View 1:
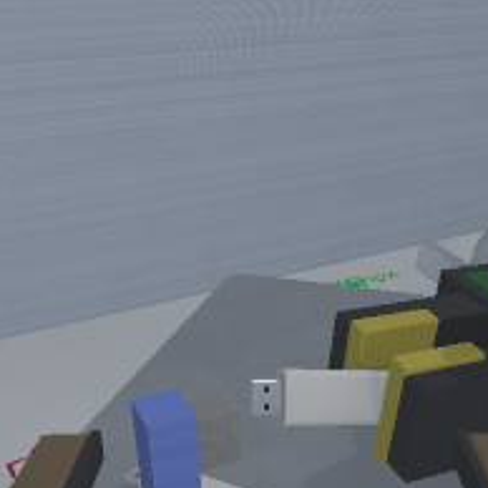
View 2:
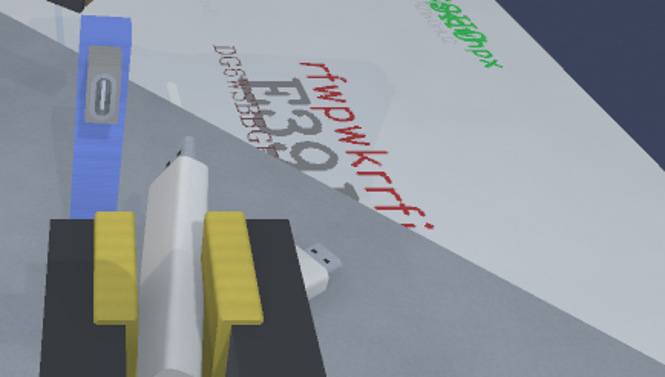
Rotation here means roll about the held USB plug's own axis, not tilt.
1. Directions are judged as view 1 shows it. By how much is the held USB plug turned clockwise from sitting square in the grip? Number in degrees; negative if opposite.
-29
